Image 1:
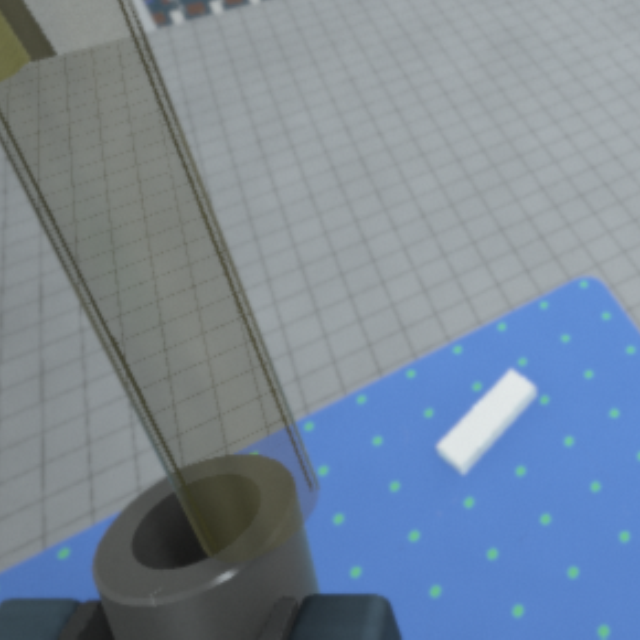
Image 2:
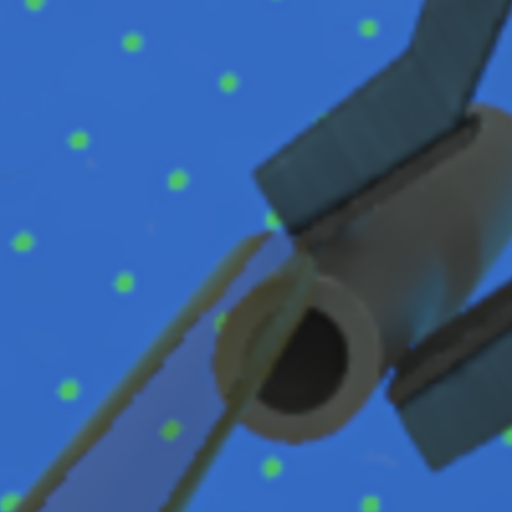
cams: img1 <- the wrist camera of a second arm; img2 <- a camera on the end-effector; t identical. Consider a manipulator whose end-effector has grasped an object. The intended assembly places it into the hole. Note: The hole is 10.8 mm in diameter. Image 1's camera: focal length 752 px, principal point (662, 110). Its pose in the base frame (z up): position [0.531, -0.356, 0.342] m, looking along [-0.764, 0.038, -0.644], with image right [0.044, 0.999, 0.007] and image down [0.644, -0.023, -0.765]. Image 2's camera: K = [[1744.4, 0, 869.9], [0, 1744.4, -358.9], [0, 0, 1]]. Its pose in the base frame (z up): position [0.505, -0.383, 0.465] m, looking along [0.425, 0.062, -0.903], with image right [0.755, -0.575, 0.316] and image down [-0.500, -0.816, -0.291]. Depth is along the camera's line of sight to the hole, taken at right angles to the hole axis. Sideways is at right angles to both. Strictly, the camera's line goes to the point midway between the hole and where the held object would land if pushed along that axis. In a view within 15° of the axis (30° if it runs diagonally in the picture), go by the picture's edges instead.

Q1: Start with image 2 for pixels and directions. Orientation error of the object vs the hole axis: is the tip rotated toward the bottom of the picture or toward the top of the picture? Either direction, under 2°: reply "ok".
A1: ok

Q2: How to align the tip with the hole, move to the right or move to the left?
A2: Right

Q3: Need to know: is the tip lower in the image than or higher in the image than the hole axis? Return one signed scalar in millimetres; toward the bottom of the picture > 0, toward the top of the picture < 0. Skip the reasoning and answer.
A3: -9

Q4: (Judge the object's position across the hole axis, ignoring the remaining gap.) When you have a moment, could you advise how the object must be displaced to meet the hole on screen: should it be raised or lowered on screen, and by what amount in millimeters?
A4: Lowered, 9 mm

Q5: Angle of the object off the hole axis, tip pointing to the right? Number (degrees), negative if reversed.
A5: -6

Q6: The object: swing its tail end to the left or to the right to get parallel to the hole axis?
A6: Left
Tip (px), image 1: (261, 510)
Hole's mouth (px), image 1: (198, 518)
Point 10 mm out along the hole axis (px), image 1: (174, 435)
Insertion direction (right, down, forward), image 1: [0.01, 0.94, 0.34]
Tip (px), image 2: (266, 281)
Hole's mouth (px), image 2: (295, 359)
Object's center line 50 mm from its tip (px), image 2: (126, 478)
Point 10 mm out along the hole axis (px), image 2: (265, 391)
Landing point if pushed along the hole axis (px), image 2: (279, 269)
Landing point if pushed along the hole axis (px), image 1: (271, 547)

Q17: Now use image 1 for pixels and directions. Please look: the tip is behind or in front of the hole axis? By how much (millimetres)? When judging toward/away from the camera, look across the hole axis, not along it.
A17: In front, 8 mm

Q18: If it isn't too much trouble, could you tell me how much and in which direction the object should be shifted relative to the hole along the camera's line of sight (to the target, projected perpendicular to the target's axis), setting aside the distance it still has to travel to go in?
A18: 8 mm away from the camera

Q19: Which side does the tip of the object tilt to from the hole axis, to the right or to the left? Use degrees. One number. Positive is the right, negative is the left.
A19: 6

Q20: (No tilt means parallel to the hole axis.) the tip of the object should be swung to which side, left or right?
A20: left
